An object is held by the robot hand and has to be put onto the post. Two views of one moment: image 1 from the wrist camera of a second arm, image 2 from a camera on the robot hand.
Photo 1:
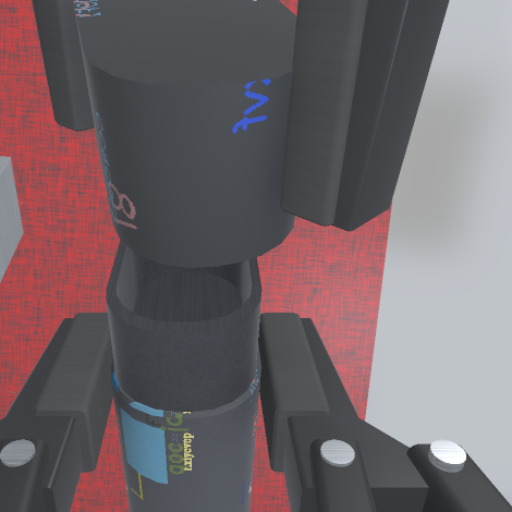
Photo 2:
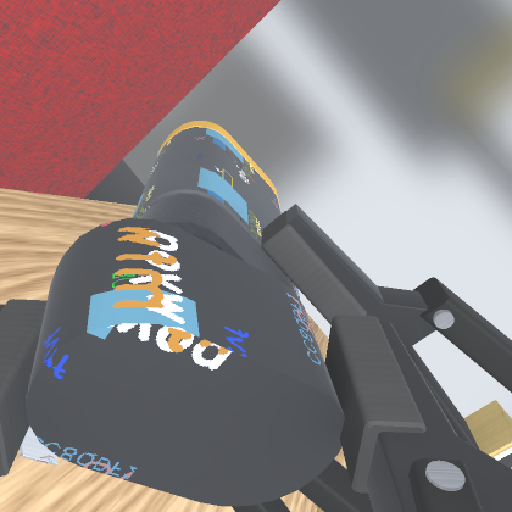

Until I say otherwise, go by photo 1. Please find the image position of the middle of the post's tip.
[186, 256]

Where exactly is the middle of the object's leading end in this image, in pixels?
[190, 178]

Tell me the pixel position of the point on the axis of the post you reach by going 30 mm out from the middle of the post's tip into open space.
[182, 96]

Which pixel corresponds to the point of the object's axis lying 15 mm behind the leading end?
[188, 103]

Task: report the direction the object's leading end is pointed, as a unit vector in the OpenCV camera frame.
[0.01, 0.71, 0.71]

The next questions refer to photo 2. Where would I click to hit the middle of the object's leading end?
[184, 314]

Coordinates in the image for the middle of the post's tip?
[212, 312]

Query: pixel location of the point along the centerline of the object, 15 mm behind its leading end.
[189, 366]

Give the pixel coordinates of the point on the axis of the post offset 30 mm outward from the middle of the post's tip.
[208, 397]

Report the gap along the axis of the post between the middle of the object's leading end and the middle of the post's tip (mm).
13

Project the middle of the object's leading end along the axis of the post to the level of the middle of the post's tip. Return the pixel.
[188, 284]

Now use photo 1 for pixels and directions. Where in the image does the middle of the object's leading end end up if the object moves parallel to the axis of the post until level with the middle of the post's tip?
[191, 235]

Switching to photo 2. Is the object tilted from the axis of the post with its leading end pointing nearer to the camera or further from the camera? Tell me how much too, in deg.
8° nearer

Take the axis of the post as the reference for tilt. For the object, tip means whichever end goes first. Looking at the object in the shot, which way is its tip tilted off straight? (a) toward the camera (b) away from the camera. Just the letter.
a

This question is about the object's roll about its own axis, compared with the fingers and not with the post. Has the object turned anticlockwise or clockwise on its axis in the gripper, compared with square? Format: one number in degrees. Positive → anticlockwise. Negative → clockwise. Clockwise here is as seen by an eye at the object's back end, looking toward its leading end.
-32

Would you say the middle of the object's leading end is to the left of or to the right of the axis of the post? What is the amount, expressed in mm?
6 mm left

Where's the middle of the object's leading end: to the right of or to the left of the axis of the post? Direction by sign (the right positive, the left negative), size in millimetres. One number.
-6

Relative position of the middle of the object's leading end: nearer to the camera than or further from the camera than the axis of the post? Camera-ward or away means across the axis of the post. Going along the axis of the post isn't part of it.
Nearer

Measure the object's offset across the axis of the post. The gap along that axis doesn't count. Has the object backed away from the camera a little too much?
No

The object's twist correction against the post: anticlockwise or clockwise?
The twist correction is clockwise.

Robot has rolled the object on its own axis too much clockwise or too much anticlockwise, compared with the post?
anticlockwise

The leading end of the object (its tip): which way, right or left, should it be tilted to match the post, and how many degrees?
Right, 8°

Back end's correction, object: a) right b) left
b

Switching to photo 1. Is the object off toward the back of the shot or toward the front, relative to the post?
Toward the back

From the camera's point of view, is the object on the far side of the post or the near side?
The far side
